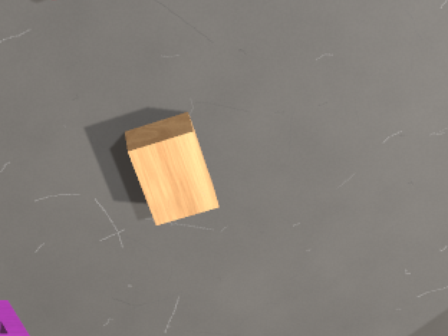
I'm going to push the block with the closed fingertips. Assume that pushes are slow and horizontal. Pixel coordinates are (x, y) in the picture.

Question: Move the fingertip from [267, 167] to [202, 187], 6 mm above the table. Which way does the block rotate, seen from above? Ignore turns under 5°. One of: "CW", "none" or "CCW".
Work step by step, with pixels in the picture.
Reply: In the picture, it goes mostly left.
The center of mass is at [172, 169].
The push's line passes below the center of mass.
Pushing left, below the center of mass, turns it clockwise.
Answer: CW
